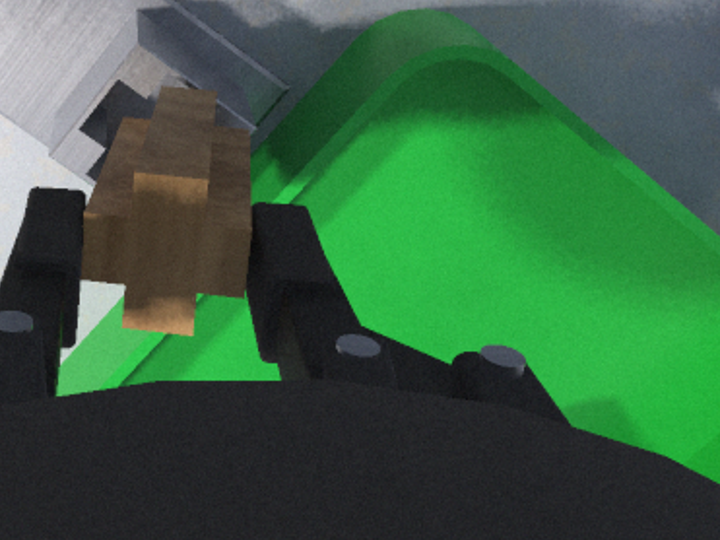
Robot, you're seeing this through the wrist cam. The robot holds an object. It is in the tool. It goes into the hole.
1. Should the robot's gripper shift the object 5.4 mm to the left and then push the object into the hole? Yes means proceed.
No. Swing the object's back end 5 degrees to the right and 5 degrees further from the camera, pivoting on its leading end. Roll it 33 degrees clockwise, as seen from its back end. Then make that move, and push it straight in.

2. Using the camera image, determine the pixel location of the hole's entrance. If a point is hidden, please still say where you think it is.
[152, 143]

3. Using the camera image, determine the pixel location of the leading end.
[183, 149]

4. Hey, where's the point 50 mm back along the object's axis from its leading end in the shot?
[164, 252]

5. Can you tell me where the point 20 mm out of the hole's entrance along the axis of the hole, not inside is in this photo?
[155, 185]

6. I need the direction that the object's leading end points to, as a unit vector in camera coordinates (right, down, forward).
[0.14, -0.27, 0.95]

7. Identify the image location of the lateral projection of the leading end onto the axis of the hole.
[153, 153]

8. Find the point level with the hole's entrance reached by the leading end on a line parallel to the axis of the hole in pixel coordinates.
[182, 138]

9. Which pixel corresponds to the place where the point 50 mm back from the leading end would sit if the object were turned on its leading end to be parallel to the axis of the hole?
[204, 280]
